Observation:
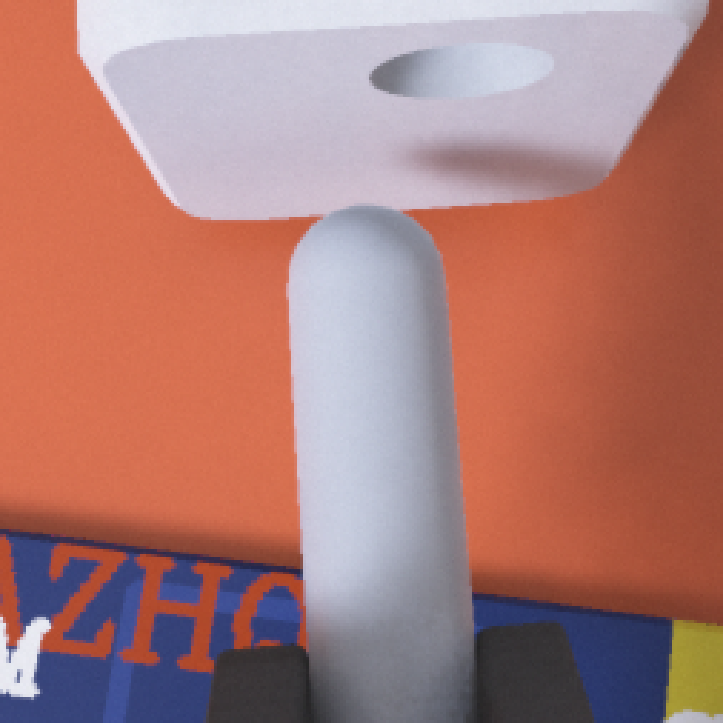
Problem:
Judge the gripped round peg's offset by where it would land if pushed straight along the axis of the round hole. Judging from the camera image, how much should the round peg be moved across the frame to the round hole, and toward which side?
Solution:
7.5 mm toward the right

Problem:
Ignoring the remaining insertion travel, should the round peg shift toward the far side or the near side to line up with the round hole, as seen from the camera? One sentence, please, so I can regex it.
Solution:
It should shift toward the near side.
